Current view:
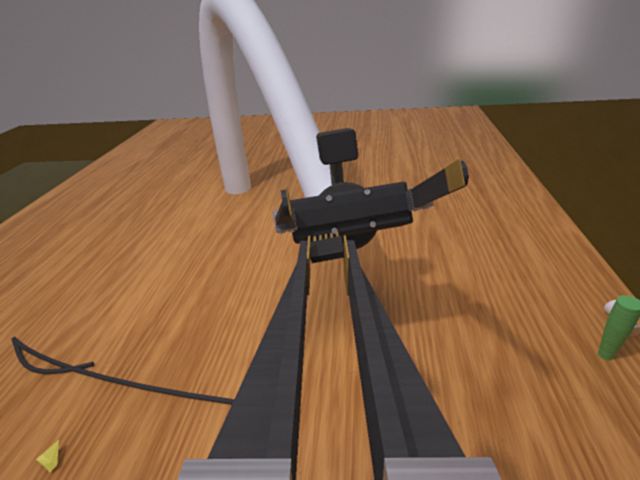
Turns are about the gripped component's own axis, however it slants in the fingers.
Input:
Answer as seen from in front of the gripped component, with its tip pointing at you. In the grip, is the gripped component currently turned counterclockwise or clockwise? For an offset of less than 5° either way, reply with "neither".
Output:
Clockwise

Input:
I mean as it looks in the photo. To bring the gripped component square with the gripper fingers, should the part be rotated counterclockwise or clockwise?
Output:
Clockwise

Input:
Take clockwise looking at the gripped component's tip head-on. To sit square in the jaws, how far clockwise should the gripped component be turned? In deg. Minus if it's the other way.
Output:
-11

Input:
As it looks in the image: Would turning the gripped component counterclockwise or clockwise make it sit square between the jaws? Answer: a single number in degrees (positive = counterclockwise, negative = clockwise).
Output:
-11
